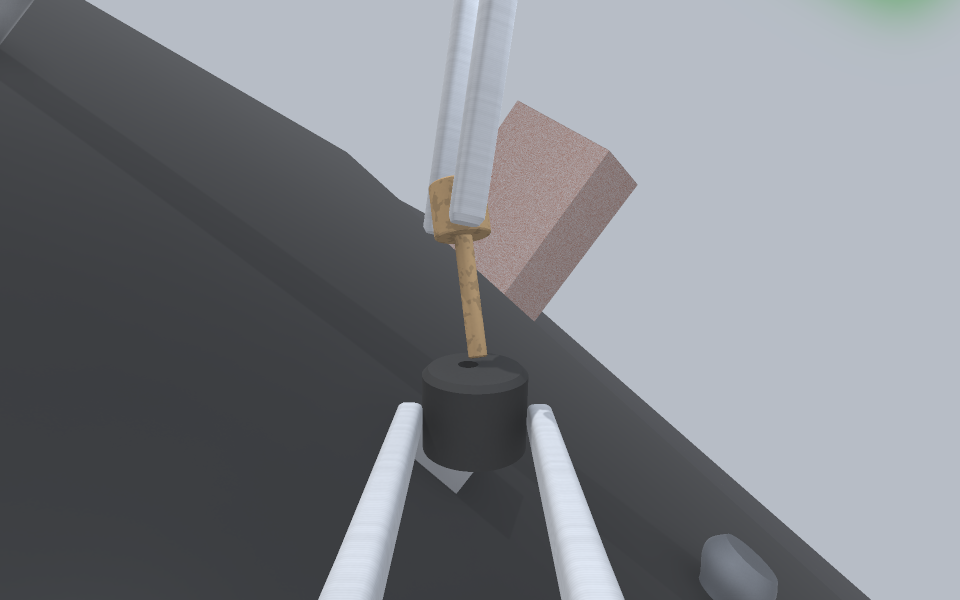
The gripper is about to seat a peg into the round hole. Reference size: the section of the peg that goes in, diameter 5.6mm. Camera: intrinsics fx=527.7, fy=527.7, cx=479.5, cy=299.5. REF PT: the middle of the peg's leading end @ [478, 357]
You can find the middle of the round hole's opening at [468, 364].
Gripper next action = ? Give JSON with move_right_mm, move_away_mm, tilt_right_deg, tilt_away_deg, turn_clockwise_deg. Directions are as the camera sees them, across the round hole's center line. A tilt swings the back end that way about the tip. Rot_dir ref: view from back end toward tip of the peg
{"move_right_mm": -2.9, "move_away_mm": -0.9, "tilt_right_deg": 8, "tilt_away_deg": -20, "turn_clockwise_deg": 0}
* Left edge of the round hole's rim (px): [457, 364]
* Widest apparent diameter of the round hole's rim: 20 px
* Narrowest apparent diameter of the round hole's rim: 7 px
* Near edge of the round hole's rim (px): [467, 367]
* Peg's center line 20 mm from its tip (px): [469, 291]
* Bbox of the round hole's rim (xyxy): [457, 360, 478, 367]
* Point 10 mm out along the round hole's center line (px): [468, 331]
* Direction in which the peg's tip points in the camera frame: [0.13, 0.98, -0.13]
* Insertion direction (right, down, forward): [-0.01, 0.97, 0.22]
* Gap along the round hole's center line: 1.8 mm
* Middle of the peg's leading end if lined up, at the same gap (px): [468, 358]
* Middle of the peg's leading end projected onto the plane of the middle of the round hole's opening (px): [478, 363]
